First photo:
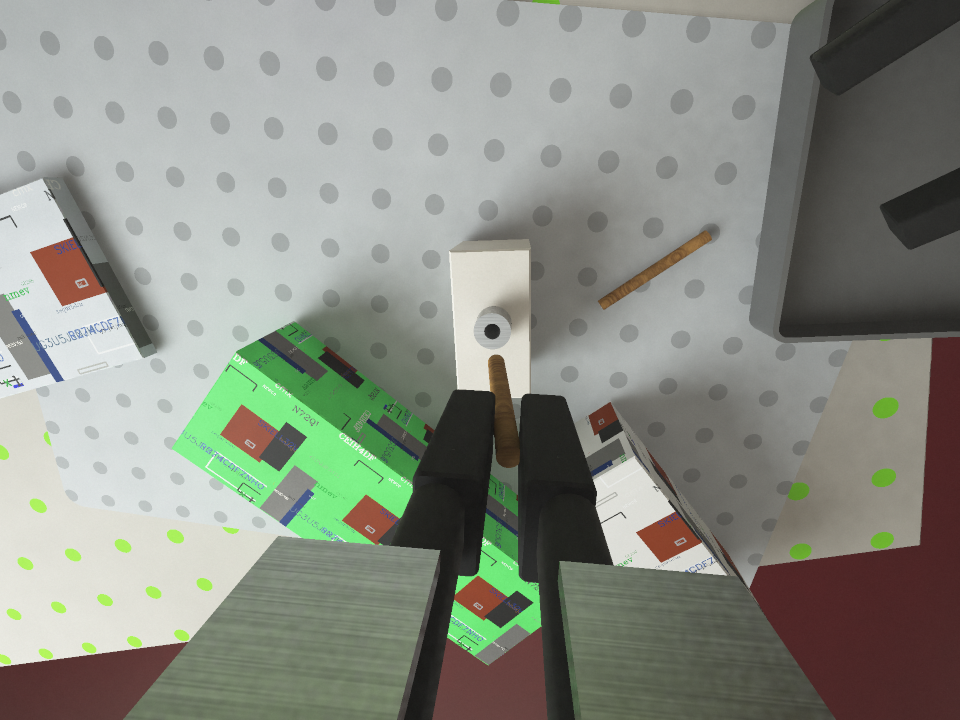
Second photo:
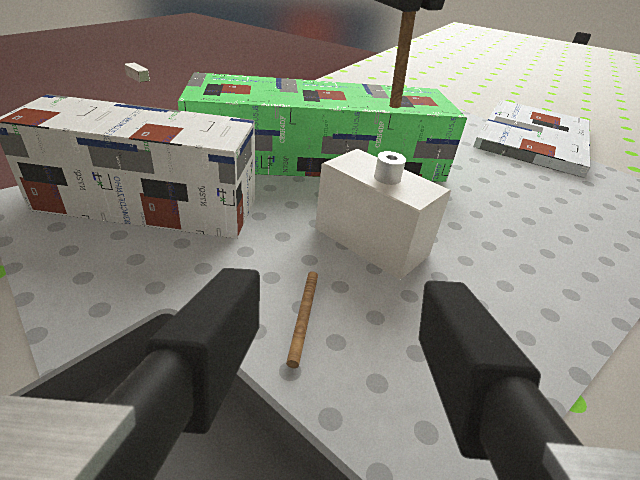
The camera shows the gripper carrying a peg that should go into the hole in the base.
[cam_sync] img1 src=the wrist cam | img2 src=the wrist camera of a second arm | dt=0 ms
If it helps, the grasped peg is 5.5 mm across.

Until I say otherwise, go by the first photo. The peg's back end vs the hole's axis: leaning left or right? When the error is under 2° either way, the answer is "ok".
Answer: right
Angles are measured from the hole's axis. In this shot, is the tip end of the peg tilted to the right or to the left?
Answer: It's tilted to the left.
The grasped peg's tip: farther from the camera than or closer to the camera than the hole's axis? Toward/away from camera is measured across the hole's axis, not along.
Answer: farther
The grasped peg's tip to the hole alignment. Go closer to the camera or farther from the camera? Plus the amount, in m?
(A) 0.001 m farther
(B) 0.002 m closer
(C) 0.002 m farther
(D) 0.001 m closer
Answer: B
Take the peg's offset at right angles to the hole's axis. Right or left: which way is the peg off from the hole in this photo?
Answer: It's off to the right.
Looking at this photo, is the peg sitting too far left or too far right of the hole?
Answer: It's sitting too far right.
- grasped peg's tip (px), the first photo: [496, 362]
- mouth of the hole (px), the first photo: [492, 331]
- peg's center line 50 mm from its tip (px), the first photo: [507, 441]
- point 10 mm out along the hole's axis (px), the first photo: [490, 339]
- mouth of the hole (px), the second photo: [391, 157]
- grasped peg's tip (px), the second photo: [395, 105]
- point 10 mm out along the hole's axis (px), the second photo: [396, 139]
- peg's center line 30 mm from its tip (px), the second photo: [405, 36]
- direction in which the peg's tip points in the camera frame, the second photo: [-0.01, 0.75, 0.67]
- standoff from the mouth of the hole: 0.026 m
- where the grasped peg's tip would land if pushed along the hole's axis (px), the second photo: [384, 157]
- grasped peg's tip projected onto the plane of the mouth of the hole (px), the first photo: [499, 338]
